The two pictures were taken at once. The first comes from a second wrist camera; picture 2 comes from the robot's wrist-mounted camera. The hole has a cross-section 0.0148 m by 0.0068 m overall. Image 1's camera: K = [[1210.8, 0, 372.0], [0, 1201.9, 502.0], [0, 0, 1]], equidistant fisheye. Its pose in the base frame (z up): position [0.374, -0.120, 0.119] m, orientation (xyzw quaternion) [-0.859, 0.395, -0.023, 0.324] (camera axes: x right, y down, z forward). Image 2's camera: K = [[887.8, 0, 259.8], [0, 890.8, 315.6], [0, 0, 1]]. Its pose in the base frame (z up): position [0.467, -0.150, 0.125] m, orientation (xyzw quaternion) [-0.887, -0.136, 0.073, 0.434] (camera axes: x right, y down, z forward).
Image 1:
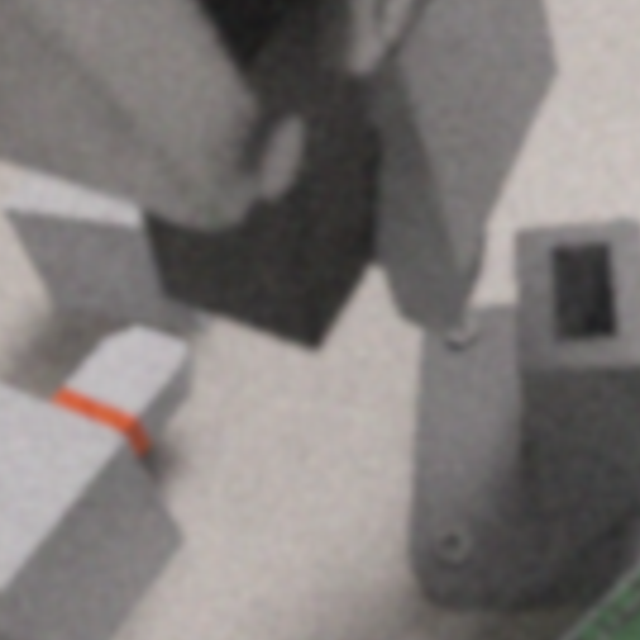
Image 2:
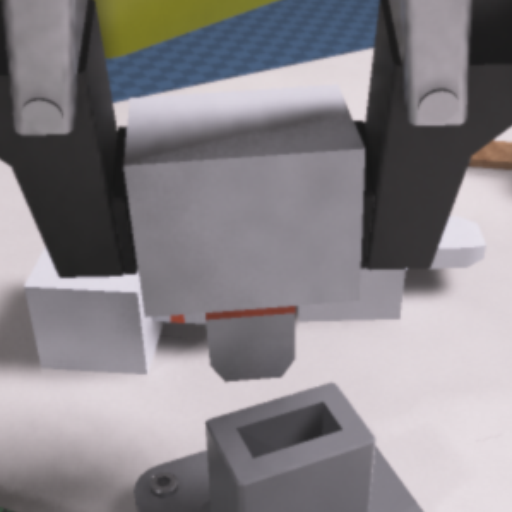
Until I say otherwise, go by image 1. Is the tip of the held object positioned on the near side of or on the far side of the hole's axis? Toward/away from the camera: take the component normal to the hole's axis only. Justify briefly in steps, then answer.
Image 1: lower end at [452, 301], hole at [582, 289]
Image 2: lower end at [252, 372], hole at [289, 429]
Let g be the gap along the axis, d the offset away from image 1's camera, and s the offset to the right in image 1
s ≈ -13.8 mm
In image 1 it looks 0.4 mm out along the axis: 0.71 g + 0.7 d + 0.05 s = 0.4
In image 2 it looks -6.1 mm across the axis (right is positive): 0.85 d + 0.52 s = -6.1
Solving: g = 0.3 mm, d = 1.3 mm
So: far side

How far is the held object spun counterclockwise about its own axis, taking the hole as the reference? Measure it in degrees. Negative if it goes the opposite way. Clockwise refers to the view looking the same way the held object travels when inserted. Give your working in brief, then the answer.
Across its lower end, its midline runs from [436, 299] to [469, 303]
Matched to the hole, that would run from [435, 303] to [470, 299]
So it's rolled about 18° clockwise
So: -18

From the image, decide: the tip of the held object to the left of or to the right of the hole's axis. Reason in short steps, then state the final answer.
Lower end at [452, 301], hole at [582, 289]
Gap along the axis ≈ 0.3 mm
Pushed straight in, it lands at [453, 303]
Its miss has a component of 130.1 px left
Scale that way ≈ 9.41 px/mm
Offset = 130.1 / 9.41 = 13.8 mm
So: left

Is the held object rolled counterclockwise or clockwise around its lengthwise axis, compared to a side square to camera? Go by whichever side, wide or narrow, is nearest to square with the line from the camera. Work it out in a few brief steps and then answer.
Across its lower end, its midline runs from [436, 299] to [469, 303]
Square to the camera, that would run from [435, 306] to [469, 296]
So it's rolled about 31° clockwise
So: clockwise

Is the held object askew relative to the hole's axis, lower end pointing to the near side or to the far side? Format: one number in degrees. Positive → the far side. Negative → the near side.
0

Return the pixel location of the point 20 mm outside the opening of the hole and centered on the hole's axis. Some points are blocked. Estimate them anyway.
[563, 141]

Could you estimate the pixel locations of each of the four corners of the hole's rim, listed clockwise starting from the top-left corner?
[549, 246], [610, 240], [619, 337], [553, 343]

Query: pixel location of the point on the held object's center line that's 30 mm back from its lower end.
[383, 76]

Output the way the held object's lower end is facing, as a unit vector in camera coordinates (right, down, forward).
[0.25, 0.56, 0.79]

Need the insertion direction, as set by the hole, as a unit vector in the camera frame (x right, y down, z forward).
[0.22, 0.57, 0.79]

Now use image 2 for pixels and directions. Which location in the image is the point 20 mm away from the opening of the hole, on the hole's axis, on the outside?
[290, 325]

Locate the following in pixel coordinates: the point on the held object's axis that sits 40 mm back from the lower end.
[240, 145]

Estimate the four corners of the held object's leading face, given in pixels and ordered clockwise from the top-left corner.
[223, 367], [279, 362], [281, 377], [224, 382]

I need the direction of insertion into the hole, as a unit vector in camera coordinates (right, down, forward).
[0.01, 0.79, 0.61]

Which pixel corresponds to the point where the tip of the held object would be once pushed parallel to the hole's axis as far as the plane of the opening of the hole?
[252, 373]
